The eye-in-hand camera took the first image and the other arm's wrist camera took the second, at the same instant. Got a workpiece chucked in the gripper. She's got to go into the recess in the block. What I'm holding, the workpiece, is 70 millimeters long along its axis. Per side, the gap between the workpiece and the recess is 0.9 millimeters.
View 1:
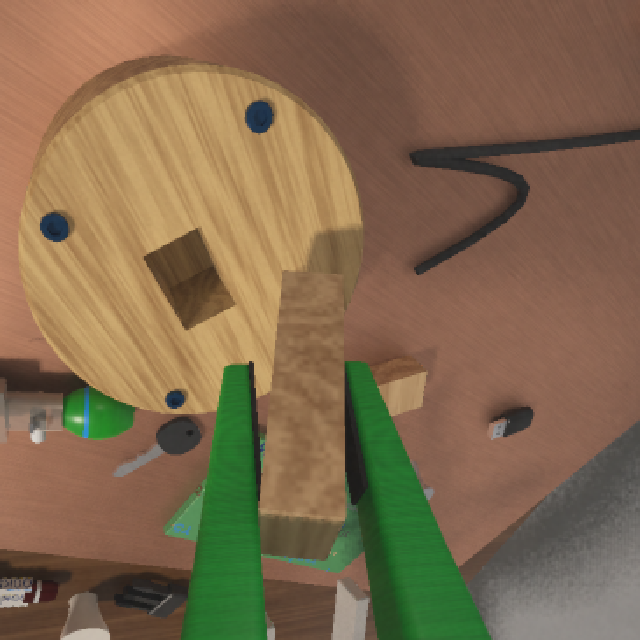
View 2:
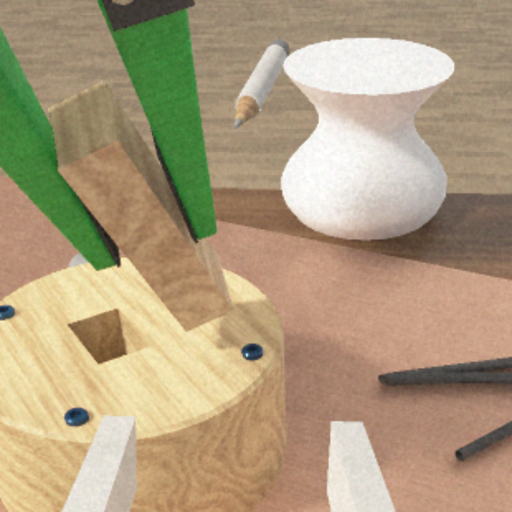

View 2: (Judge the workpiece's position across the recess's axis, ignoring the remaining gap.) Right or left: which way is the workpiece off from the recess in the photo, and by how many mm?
Right, 30.5 mm
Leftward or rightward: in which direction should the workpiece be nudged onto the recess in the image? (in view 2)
Leftward
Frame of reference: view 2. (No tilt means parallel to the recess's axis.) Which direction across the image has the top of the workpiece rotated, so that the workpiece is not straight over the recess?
Left
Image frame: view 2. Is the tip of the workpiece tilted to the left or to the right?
The tip is tilted to the right.
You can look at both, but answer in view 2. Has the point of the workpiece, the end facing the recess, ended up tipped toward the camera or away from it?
Away from it
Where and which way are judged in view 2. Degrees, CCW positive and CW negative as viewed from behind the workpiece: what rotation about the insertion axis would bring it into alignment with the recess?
21°
